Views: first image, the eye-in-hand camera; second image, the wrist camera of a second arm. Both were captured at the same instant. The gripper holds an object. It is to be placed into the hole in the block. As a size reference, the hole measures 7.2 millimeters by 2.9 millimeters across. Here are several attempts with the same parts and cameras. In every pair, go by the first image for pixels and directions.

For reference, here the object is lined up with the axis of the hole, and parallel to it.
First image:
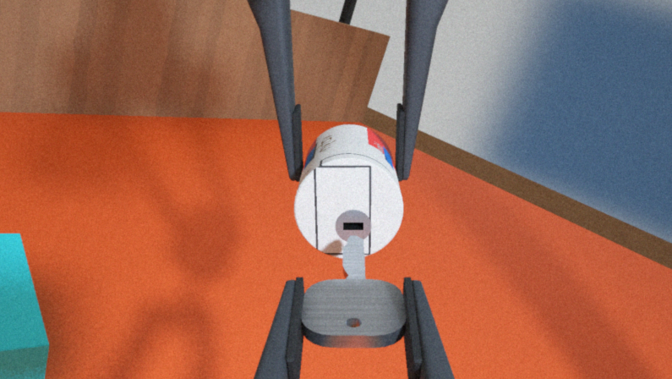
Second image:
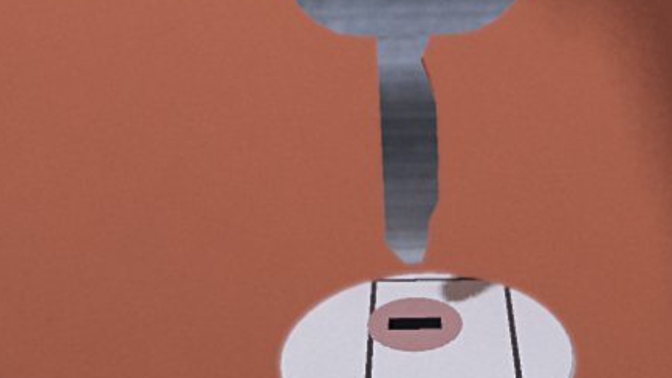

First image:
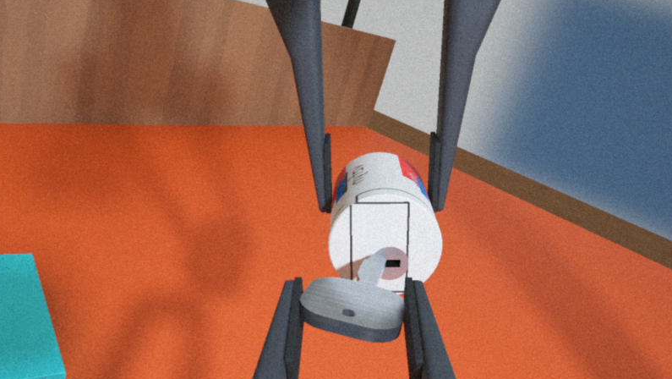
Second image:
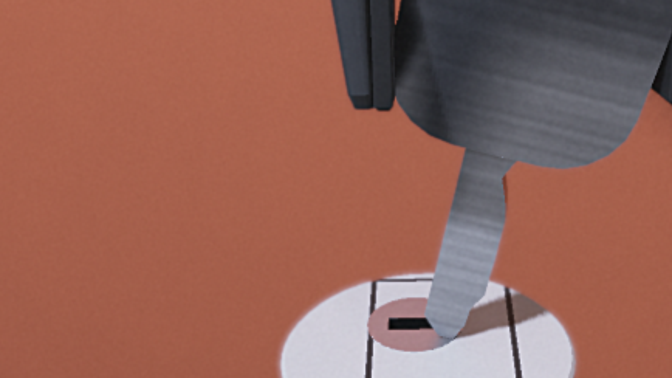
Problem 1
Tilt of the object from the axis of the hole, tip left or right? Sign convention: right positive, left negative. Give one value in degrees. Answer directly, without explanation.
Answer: 9.6
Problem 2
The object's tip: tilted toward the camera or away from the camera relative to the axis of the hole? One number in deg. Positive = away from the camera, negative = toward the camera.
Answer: 11.3
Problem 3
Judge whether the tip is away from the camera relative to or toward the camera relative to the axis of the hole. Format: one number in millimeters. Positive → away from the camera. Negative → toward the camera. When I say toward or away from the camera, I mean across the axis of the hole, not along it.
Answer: -2.9
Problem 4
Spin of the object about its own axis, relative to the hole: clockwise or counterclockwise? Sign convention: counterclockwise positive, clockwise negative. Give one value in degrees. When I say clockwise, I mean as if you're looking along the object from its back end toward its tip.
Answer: -9.8
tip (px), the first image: (377, 257)
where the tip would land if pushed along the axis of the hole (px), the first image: (377, 257)
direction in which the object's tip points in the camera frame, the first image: [0.22, -0.19, 0.96]
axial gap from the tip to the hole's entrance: 0.6 mm

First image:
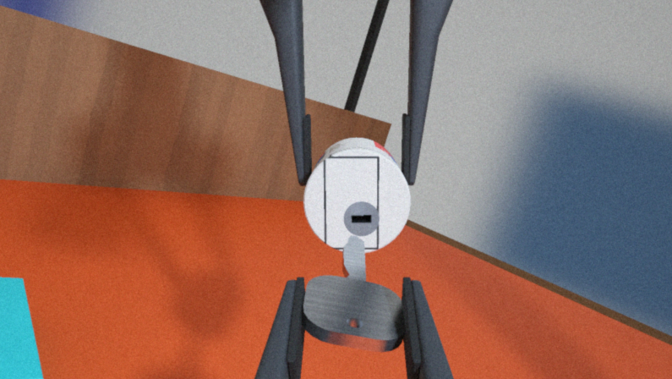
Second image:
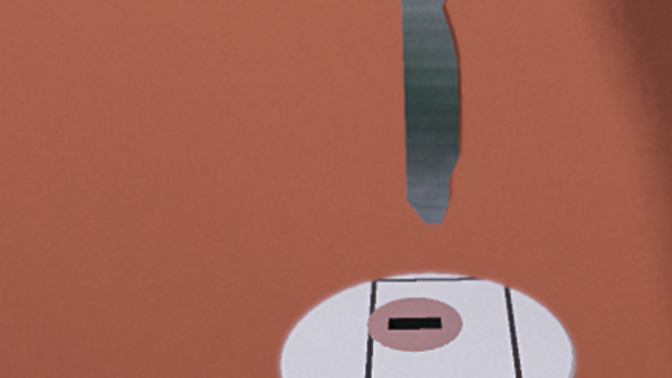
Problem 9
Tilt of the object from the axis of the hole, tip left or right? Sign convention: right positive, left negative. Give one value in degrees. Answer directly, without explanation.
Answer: -0.3
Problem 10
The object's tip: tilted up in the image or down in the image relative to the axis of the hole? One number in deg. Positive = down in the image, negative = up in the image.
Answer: -10.3
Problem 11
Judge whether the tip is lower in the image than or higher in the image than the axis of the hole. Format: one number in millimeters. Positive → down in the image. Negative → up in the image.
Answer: 3.7
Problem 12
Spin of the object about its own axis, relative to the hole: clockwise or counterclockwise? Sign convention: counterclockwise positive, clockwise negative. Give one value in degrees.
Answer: -12.0
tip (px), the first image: (353, 239)
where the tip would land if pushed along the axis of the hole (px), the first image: (353, 228)
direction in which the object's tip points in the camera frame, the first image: [0.03, -0.37, 0.93]
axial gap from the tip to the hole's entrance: 13.7 mm
